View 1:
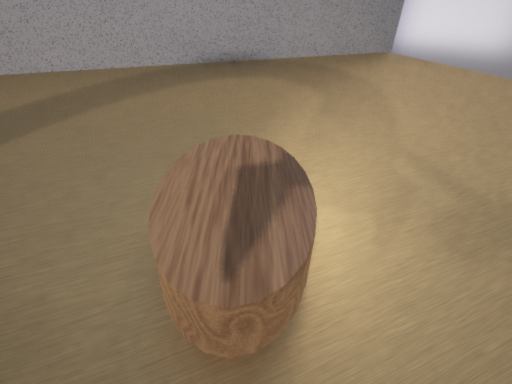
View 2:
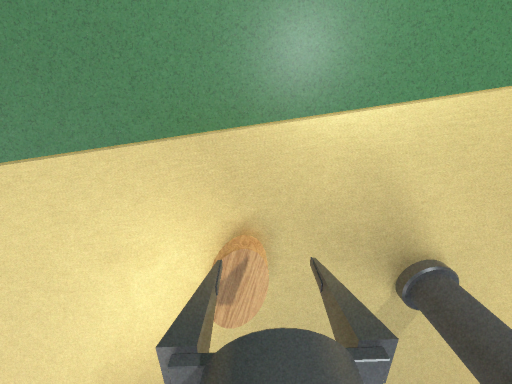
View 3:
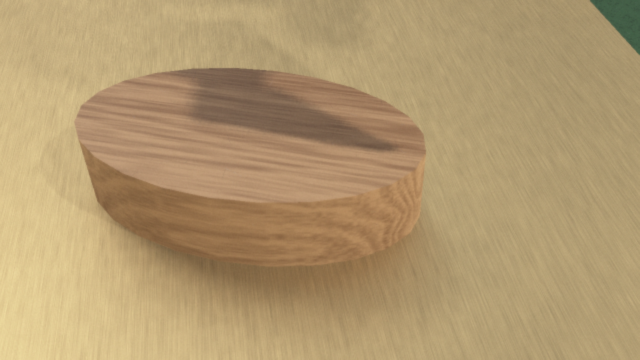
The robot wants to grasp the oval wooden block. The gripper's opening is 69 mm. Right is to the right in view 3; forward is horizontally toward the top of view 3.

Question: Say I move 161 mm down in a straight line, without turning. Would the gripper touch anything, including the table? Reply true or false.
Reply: true
